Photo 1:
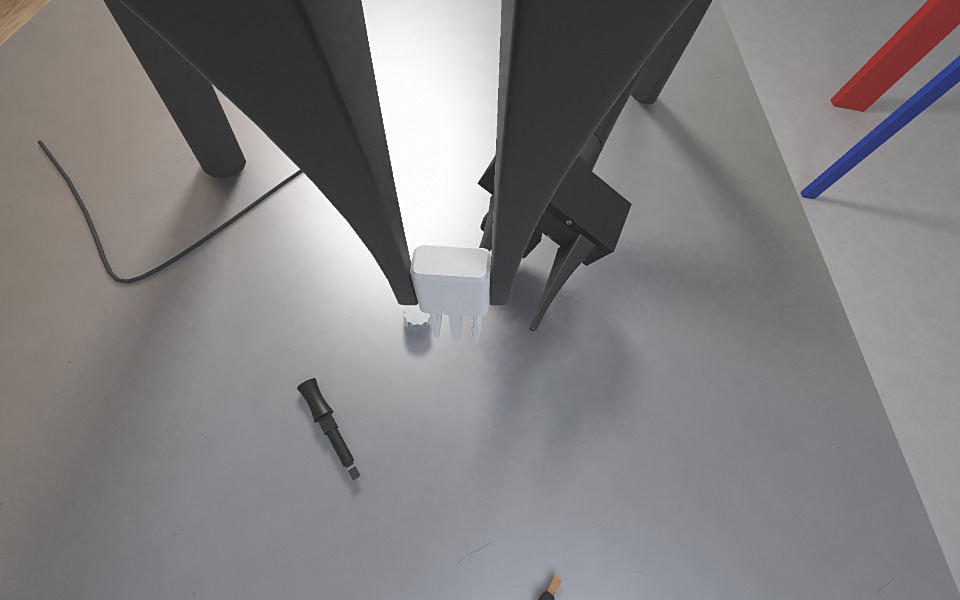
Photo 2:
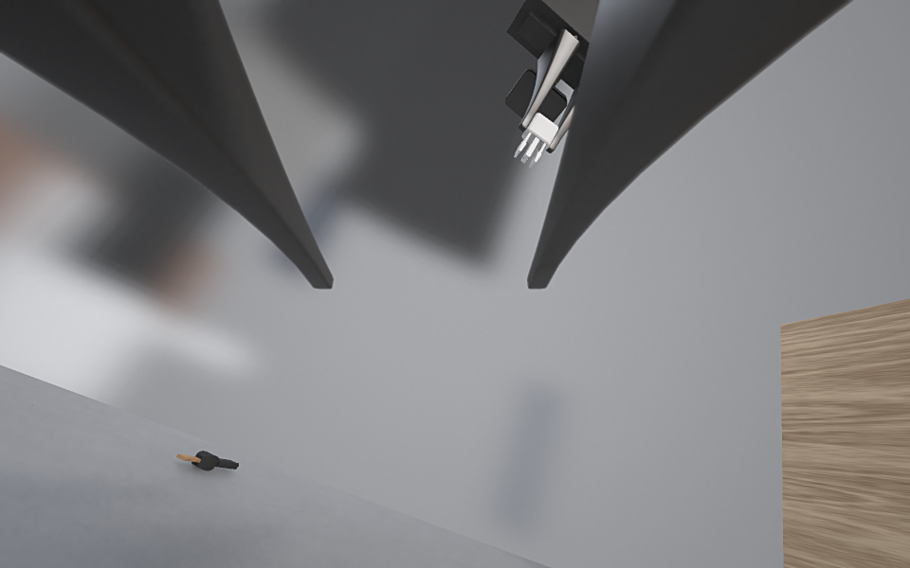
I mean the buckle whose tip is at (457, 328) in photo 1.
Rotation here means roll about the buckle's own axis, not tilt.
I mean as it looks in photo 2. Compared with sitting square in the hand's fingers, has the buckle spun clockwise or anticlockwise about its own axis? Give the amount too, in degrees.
4.0° anticlockwise
